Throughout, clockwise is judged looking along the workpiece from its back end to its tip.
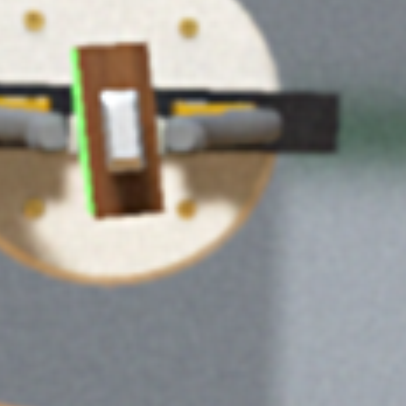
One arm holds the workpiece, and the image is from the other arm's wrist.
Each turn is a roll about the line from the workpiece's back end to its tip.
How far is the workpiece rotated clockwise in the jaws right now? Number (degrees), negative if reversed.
6

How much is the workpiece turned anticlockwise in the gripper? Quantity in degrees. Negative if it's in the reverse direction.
-6

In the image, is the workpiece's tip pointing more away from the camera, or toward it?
toward
